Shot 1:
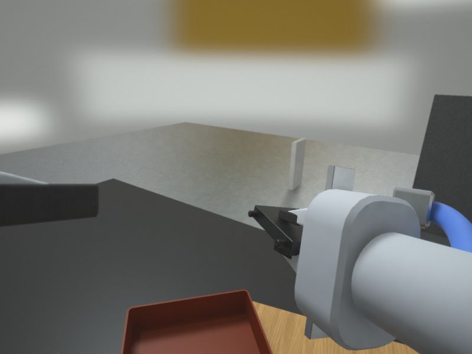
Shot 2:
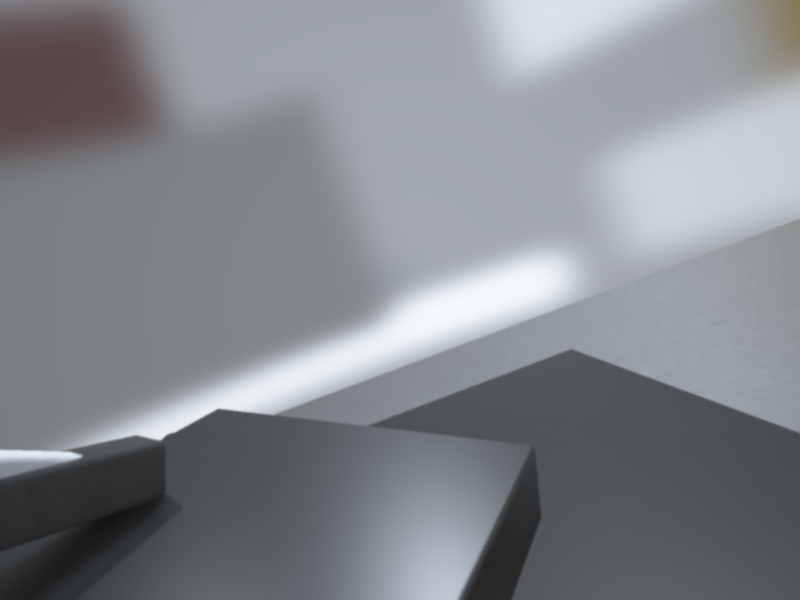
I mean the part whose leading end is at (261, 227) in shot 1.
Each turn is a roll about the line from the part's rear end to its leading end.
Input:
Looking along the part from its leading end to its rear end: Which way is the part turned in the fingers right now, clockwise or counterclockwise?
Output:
clockwise

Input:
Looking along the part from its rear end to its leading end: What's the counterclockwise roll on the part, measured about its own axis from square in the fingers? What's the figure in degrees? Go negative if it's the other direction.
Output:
+15
